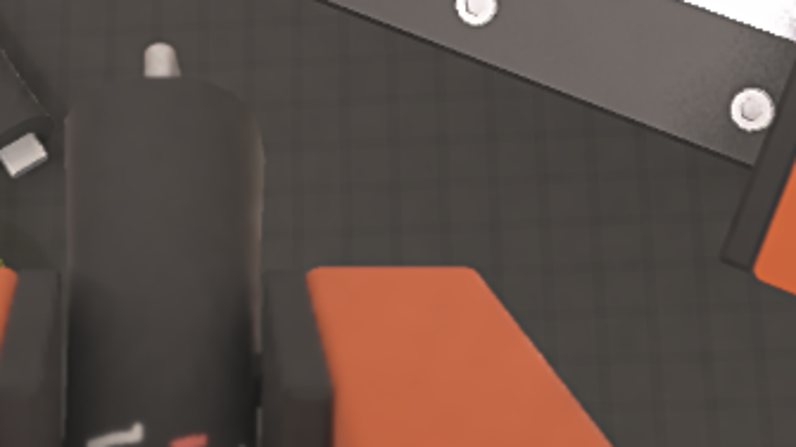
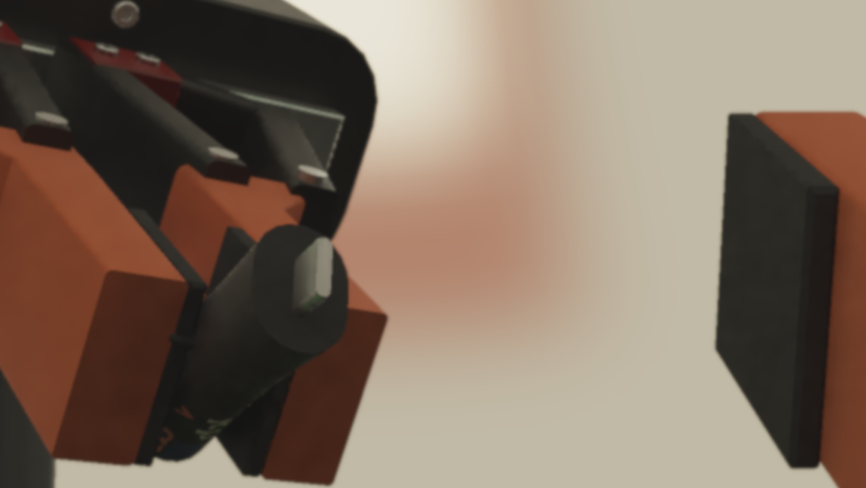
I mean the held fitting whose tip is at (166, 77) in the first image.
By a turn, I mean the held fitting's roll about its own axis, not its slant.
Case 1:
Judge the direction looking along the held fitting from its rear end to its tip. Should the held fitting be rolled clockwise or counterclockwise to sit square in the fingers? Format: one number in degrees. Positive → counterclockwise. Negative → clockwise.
-8

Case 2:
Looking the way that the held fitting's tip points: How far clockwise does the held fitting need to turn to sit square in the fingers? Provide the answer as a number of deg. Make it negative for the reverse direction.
8

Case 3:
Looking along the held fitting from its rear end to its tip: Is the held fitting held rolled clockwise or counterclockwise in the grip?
Counterclockwise

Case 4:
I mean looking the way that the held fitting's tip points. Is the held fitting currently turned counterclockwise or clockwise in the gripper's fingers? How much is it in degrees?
Counterclockwise, 8°
